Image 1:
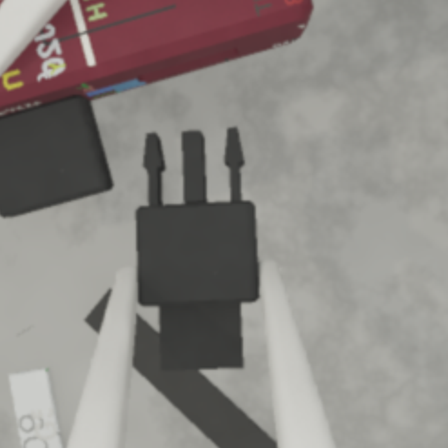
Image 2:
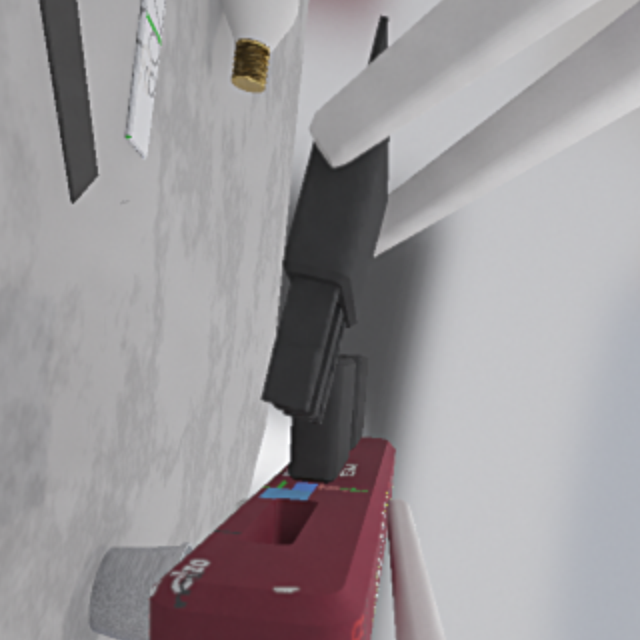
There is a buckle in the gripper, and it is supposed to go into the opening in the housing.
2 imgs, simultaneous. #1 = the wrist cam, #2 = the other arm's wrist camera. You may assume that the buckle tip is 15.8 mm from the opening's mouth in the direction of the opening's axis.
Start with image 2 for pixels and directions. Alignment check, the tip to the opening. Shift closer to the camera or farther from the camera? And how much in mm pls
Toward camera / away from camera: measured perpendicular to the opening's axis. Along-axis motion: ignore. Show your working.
Image 2: tip at (293, 413), opening at (282, 518)
Image 1: tip at (193, 133), opening at (187, 65)
Let g be the gap along the axis, d the offset away from image 2's camera, and s the offset to the right in image 2
s ≈ 0.8 mm
In image 2 it looks 16.0 mm out along the axis: 0.96 g + 0.27 d = 16.0
In image 1 it looks -3.0 mm across the axis (right is positive): -0.97 d - 0.22 s = -3.0
Solving: g = 15.8 mm, d = 2.9 mm
Final answer: Closer, 2.9 mm

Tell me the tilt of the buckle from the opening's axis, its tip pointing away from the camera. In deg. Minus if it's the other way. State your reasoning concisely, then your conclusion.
If it were straight, the buckle would be seen about 83° from end-on
It's seen about 94° from end-on
Its rear end leans 94 - 83 = 11° farther from the camera, so its tip points closer to the camera
Final answer: -11

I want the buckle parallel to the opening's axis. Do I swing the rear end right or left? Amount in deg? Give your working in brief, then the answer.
Tip at (293, 413)
30 mm back along its center line: (342, 223)
If it were straight, that would be at (305, 206)
The difference has a component of 38.9 px right
At about 6.74 px/mm, that's 38.9 / 6.74 = 5.8 mm
Its rear end leans asin(5.8 / 30) = 11° that way, so its tip points left
Final answer: Left, 11°

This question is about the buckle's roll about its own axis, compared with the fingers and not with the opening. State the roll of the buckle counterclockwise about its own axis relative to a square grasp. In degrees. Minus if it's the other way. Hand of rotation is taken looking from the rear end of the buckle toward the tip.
6

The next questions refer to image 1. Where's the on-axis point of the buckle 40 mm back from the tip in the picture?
(199, 300)

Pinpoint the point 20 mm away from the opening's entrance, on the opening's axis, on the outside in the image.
(209, 147)

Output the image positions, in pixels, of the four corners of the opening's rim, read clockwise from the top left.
(134, 77), (238, 47), (239, 54), (140, 83)

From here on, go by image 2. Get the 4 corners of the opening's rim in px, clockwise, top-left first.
(275, 497), (319, 501), (291, 546), (235, 540)

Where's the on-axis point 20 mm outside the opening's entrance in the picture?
(290, 387)

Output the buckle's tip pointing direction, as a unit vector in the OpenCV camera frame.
[-0.25, 0.97, -0.01]

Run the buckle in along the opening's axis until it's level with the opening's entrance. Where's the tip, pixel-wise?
(288, 513)

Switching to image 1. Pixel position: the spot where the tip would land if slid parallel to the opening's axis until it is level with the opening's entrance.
(175, 68)

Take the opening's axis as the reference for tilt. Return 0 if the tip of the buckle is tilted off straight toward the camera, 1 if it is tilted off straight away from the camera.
1

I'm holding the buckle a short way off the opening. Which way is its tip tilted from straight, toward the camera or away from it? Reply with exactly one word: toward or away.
away
